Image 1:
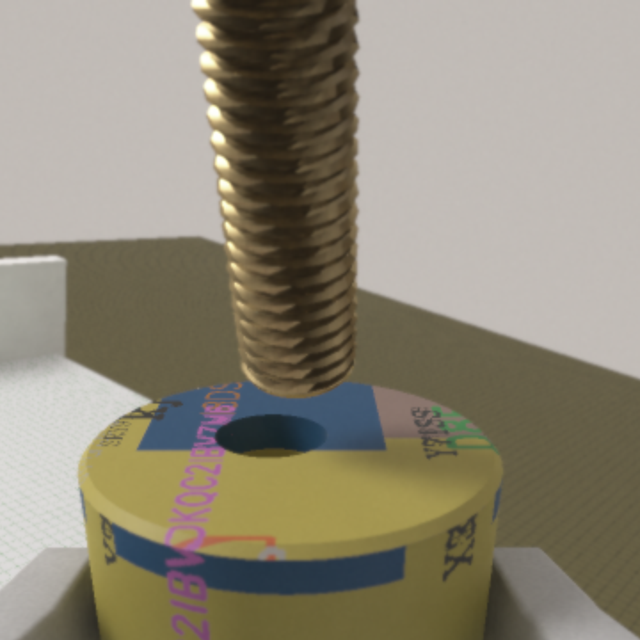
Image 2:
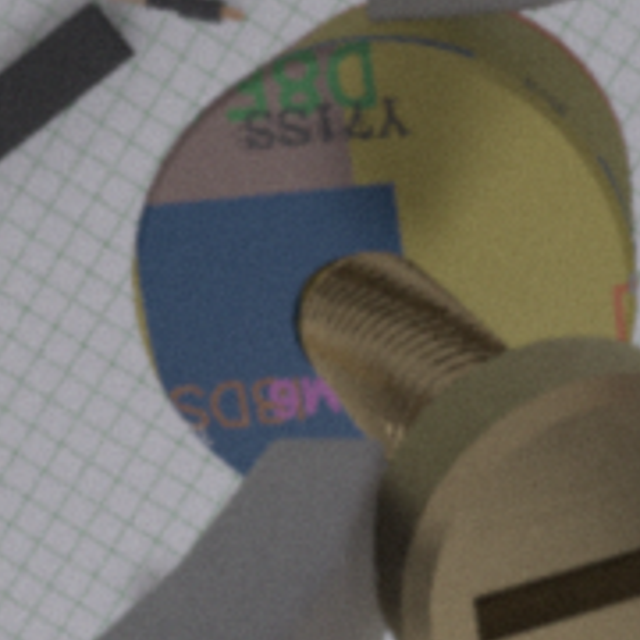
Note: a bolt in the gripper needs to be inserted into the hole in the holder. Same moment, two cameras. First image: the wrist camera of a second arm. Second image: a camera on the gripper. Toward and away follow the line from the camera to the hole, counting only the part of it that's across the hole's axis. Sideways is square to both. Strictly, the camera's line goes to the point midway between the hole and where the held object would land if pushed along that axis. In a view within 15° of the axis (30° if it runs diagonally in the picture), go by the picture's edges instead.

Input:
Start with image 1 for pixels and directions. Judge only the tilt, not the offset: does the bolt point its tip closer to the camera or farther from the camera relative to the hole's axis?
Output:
farther

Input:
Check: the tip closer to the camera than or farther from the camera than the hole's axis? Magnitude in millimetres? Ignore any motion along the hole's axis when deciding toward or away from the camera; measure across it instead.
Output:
closer, 3.3 mm

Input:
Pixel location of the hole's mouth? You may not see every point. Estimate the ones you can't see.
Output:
(271,434)

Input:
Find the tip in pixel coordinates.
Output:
(298,361)

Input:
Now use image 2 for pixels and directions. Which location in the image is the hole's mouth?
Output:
(362,322)

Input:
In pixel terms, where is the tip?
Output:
(369,318)

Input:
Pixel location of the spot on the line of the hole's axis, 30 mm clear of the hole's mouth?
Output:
(316,416)

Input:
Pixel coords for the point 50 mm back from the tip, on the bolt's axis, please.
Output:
(532,494)

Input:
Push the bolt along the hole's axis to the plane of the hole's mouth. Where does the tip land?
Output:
(385,286)

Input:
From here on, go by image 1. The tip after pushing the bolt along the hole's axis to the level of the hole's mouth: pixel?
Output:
(299,443)
